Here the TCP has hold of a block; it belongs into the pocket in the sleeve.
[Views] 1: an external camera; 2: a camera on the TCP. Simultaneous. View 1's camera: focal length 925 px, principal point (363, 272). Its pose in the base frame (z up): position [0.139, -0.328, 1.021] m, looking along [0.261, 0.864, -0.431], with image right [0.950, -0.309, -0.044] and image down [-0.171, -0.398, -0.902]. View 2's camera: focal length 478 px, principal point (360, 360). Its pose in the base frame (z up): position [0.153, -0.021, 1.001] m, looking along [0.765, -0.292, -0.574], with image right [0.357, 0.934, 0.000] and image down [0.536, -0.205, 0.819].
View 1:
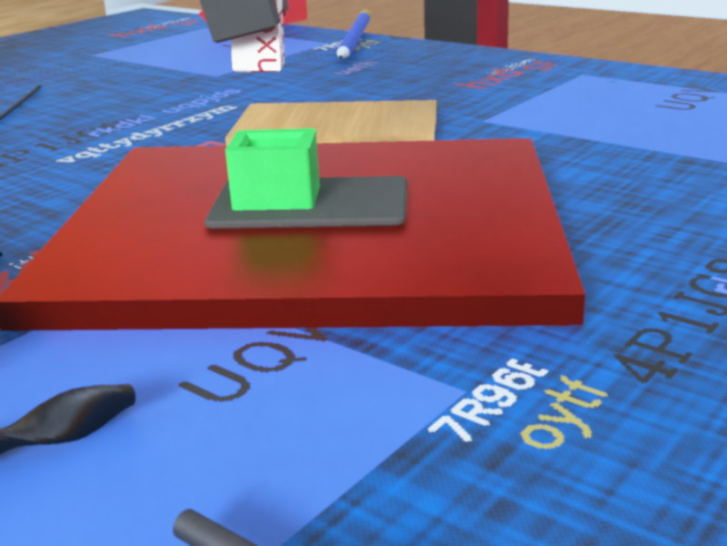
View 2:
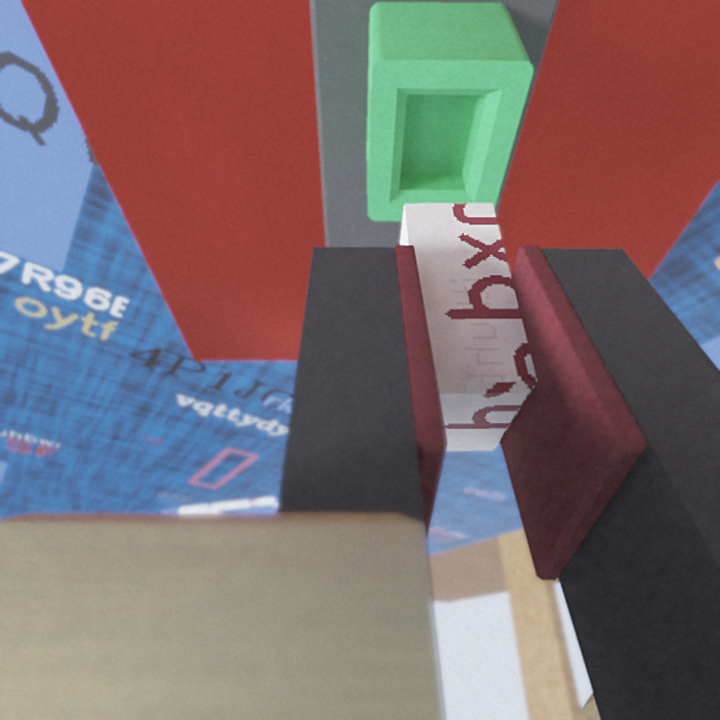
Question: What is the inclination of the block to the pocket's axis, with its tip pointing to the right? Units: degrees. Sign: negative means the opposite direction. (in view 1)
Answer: -2
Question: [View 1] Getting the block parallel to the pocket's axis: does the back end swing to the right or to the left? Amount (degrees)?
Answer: Left, 2°
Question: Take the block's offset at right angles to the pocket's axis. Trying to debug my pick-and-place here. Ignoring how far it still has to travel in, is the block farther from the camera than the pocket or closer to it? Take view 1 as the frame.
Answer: Closer
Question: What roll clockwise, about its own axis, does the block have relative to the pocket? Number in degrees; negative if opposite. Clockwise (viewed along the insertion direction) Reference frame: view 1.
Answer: 0
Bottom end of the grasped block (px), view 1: (259, 68)
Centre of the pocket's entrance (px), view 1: (271, 139)
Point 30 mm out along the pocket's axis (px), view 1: (264, 51)
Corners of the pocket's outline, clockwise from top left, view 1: (250, 134), (298, 133), (294, 144), (244, 145)
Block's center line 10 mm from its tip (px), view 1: (257, 37)
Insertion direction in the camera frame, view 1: [0.04, 0.90, 0.43]
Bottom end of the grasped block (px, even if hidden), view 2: (438, 246)
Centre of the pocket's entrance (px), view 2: (439, 152)
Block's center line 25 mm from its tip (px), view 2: (463, 412)
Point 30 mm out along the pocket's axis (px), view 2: (461, 281)
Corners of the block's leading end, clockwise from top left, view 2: (409, 204), (483, 204), (462, 281), (400, 281)
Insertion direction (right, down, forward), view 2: [0.00, -0.82, 0.57]
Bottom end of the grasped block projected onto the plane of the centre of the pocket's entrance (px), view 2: (424, 143)
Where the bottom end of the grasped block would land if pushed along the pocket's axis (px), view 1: (266, 141)
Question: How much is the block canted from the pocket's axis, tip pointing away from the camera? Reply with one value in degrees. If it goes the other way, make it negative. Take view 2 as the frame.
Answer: -2
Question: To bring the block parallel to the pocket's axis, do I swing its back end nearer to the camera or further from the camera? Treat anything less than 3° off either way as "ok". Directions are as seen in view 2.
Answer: ok
